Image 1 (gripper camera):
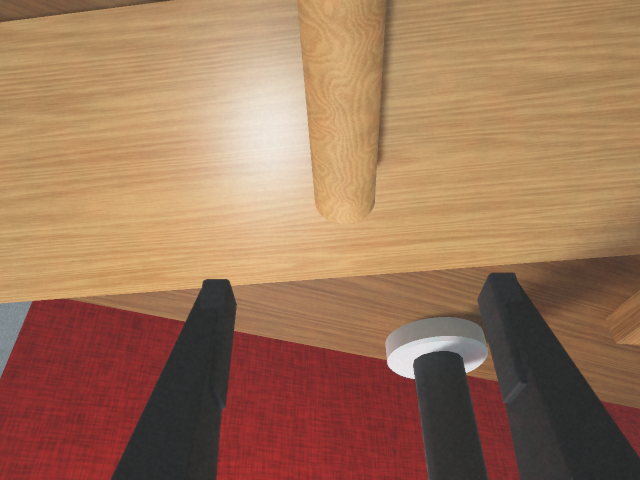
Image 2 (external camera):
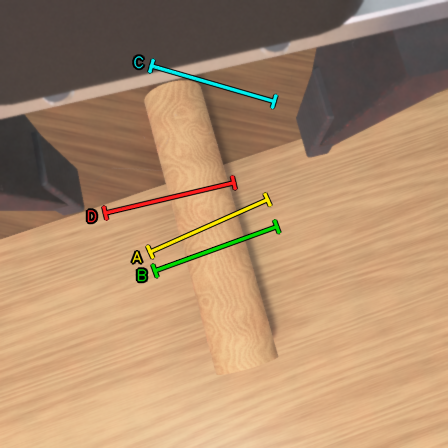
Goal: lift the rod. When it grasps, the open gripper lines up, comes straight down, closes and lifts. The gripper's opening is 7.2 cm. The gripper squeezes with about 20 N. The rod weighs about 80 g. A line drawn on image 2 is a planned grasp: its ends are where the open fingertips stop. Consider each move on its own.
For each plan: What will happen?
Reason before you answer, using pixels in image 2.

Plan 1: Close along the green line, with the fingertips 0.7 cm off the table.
Open fingertips: (154, 270) and (276, 226)
Way in: clear.
The fingers overlap it by 2.6 cm from their tips.
Width at the pads: 3.3 cm
Once gripped, the pads press on it head-on.
Weight: about 80 g
Center of mass: (208, 223), 1.3 cm horizontally from the middle of where it's gripped
The pads can hold that.
Answer: It's held firmly, and lifts cleanly.

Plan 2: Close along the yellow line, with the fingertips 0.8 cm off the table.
Open fingertips: (150, 251) and (267, 199)
Way in: clear.
The fingers overlap it by 2.6 cm from their tips.
Width at the pads: 3.4 cm
Once gripped, the pads press on it about 10° from head-on.
Weight: about 80 g
Center of mass: (208, 223), 0.0 cm horizontally from the middle of where it's gripped
The pads can hold that.
Answer: It's held firmly, and lifts cleanly.

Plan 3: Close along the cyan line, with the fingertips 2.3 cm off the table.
Open fingertips: (151, 65) and (274, 101)
Way in: clear.
The fingers overlap it by 0.6 cm from their tips.
They only catch its edge, so the first finger pushes it aside.
Answer: A finger catches its edge, and pushes it aside.
